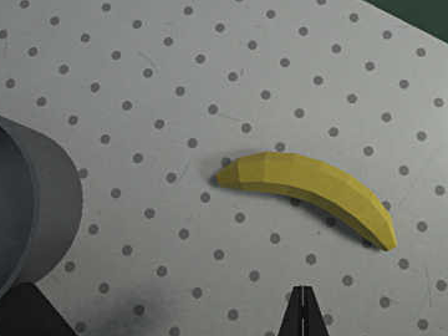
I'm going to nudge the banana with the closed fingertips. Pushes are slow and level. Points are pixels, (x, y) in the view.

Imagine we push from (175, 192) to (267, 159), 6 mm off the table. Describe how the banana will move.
It slides, and turns clockwise by about 15° (seen from above).
